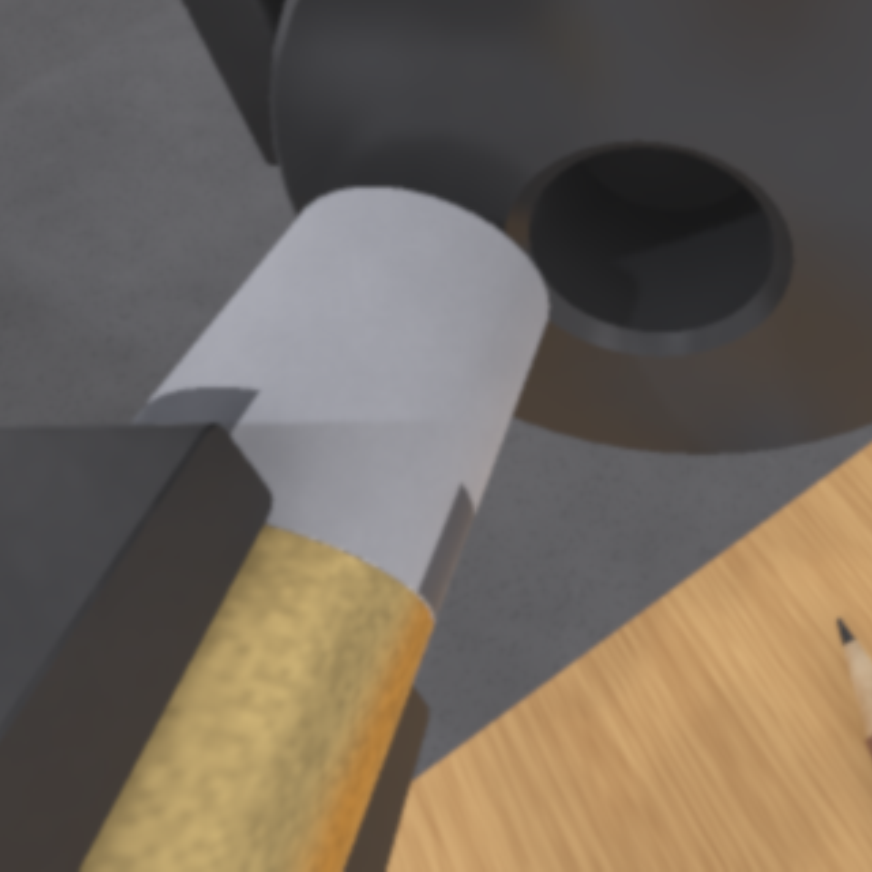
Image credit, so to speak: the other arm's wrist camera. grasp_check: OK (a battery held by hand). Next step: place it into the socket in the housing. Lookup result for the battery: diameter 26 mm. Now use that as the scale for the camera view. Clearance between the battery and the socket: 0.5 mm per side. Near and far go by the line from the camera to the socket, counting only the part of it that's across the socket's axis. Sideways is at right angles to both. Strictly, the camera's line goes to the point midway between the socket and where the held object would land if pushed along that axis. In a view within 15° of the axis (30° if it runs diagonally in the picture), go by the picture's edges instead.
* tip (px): (425, 281)
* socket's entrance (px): (650, 262)
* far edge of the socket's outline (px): (615, 339)
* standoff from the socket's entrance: 3 mm
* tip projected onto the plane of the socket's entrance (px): (436, 259)
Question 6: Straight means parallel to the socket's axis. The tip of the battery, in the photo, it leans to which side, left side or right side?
right
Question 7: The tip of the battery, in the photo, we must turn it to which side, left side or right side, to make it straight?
left
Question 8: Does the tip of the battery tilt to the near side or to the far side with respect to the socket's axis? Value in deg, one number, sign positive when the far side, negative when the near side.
-5
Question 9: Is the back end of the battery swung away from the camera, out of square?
Yes
